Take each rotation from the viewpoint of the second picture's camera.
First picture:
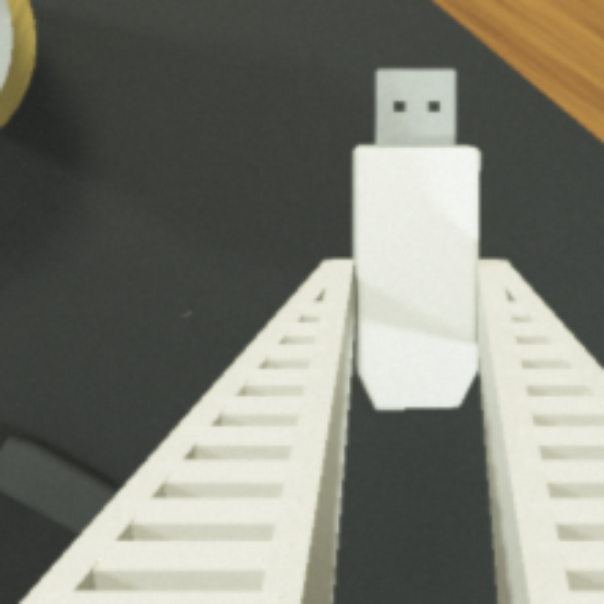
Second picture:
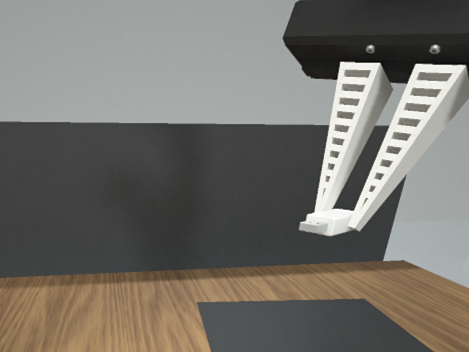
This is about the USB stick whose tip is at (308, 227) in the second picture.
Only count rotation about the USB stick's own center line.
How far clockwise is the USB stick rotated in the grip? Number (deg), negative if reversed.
-6
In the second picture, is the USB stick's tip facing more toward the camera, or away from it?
toward
